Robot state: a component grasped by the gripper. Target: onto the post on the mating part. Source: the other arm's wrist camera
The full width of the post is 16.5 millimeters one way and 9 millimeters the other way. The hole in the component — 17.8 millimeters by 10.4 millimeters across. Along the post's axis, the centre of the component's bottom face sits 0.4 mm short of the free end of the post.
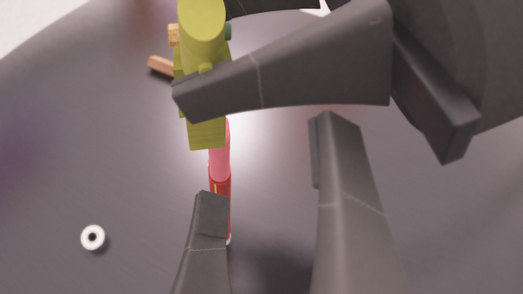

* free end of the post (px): (218, 127)
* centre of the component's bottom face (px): (205, 128)
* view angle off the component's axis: 43 deg
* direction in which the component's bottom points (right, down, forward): [-0.10, 0.64, 0.76]
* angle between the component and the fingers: 68 deg
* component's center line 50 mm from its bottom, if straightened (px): (200, 7)
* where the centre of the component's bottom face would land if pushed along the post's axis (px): (205, 129)
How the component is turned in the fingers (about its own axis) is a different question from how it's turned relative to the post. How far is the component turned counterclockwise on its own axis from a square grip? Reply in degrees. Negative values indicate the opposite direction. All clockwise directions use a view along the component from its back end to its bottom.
3
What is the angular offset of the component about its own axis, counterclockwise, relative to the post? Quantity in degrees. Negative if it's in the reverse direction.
4
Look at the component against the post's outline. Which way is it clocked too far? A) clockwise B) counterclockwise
B
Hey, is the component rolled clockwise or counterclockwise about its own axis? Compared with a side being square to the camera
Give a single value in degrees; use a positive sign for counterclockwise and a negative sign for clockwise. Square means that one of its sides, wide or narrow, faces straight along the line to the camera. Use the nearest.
2
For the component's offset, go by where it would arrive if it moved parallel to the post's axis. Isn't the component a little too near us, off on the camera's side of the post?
Yes
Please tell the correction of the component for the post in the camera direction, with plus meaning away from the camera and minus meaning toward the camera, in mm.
+1.0 mm
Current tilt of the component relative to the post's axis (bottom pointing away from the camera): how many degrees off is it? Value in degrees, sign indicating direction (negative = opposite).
0
